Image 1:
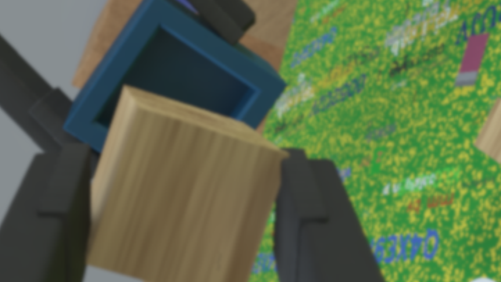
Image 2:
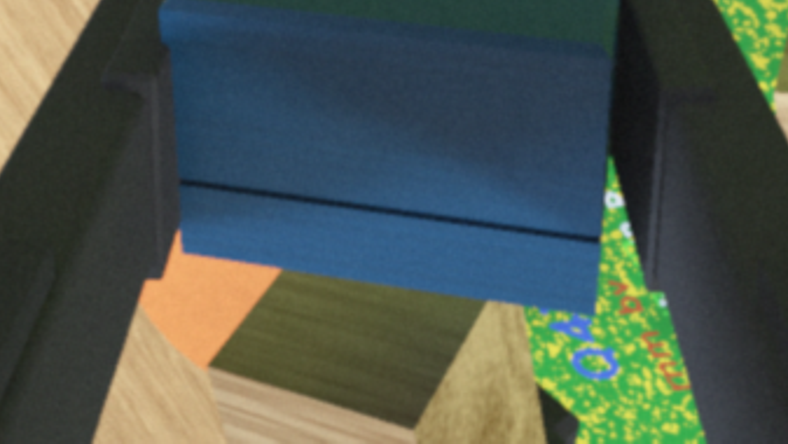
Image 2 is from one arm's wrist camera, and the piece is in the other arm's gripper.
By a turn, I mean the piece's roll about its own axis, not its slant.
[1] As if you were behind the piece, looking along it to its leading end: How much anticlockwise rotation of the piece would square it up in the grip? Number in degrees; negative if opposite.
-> 17
